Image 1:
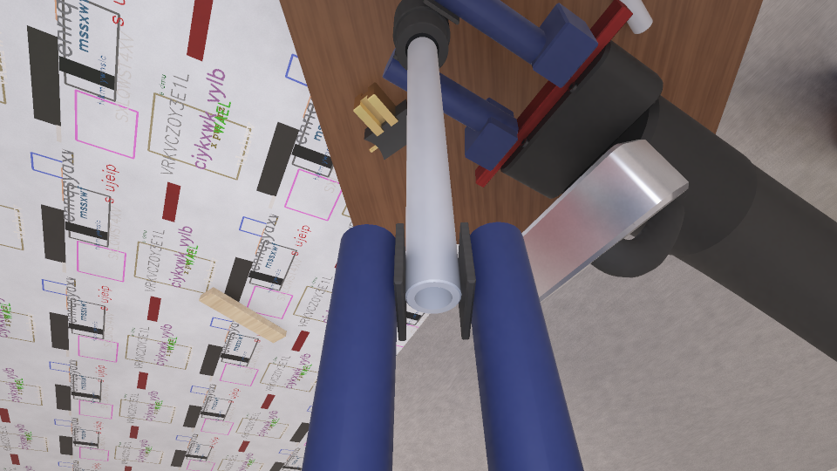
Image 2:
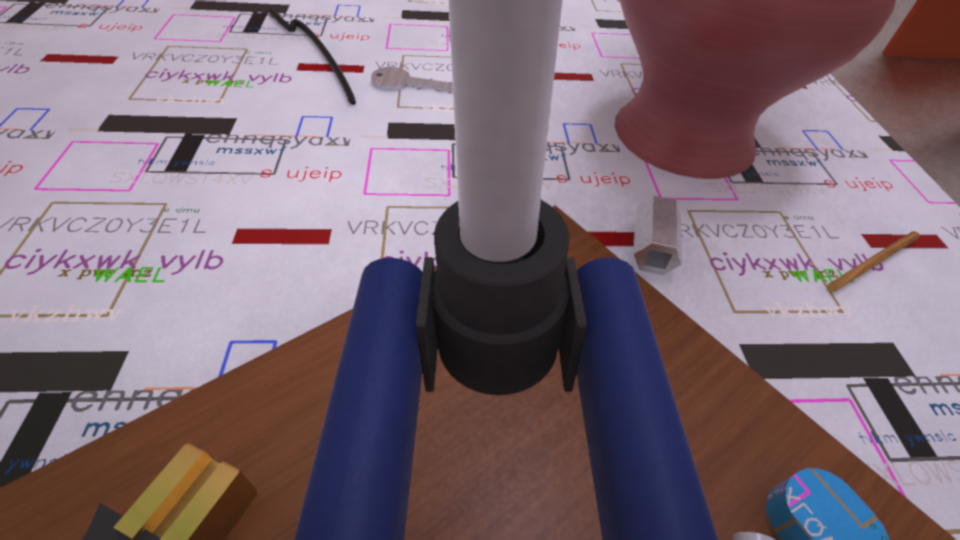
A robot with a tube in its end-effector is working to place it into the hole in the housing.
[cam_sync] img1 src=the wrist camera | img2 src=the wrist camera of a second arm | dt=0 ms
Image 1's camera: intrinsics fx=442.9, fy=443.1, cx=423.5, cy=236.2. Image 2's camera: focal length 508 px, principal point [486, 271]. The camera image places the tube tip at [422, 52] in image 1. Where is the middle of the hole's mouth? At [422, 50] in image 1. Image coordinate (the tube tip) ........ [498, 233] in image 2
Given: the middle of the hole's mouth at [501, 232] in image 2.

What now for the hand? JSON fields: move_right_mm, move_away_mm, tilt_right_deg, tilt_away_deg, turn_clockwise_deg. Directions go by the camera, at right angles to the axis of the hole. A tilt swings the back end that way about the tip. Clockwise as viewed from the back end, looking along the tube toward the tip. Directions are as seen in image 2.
{"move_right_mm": 0.5, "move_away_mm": 0.5, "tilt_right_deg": 0, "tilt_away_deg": 0, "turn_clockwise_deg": 0}
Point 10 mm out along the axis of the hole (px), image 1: [422, 60]
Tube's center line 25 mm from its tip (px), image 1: [423, 80]
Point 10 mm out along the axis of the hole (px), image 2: [503, 182]
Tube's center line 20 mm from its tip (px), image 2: [501, 123]
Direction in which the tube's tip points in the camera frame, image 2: [0.00, 0.65, 0.76]
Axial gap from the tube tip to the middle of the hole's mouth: 0.2 mm
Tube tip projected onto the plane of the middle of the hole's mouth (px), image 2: [498, 233]
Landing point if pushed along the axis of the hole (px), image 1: [422, 51]

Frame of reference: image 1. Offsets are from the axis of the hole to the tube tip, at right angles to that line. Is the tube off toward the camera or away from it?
away

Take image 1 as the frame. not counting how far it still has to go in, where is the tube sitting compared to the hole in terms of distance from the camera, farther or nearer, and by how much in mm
farther, 0.7 mm
